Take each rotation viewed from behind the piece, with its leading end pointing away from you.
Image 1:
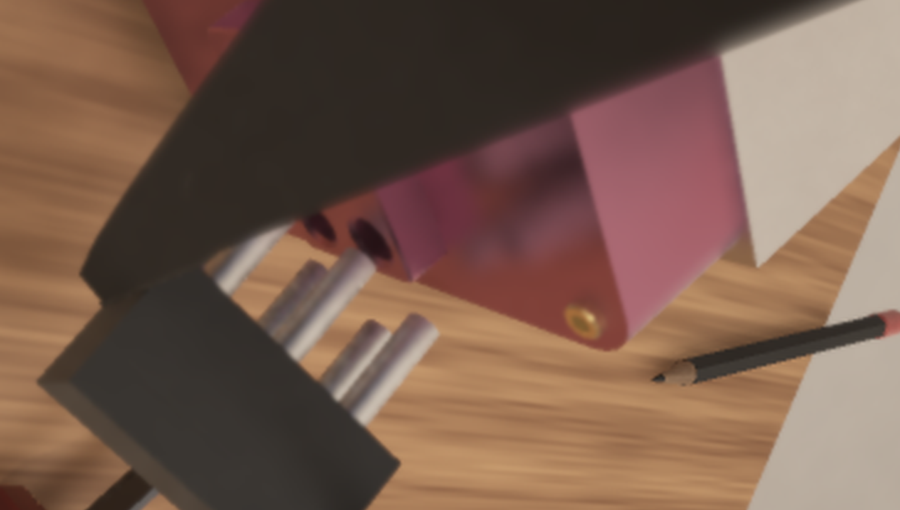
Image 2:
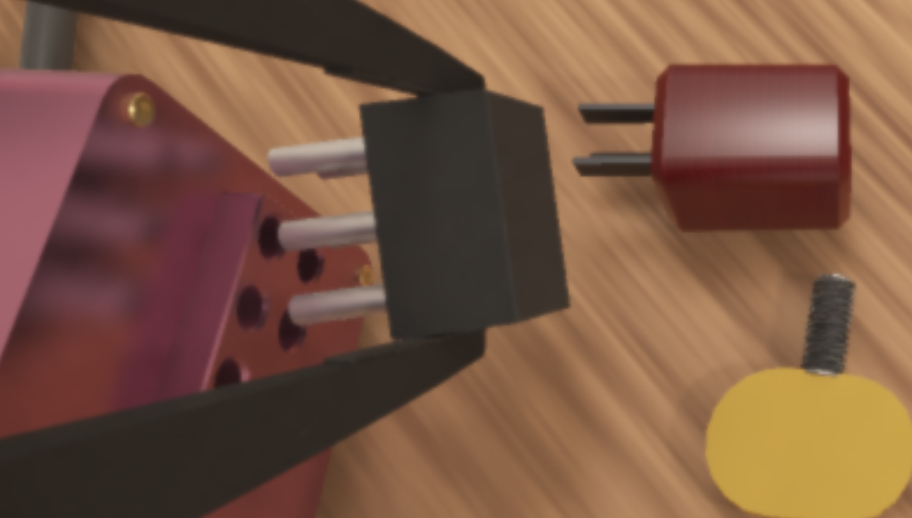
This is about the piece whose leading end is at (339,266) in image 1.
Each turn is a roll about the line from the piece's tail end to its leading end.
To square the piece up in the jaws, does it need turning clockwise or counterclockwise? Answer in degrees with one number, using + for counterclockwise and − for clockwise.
0

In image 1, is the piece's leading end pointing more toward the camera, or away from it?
away
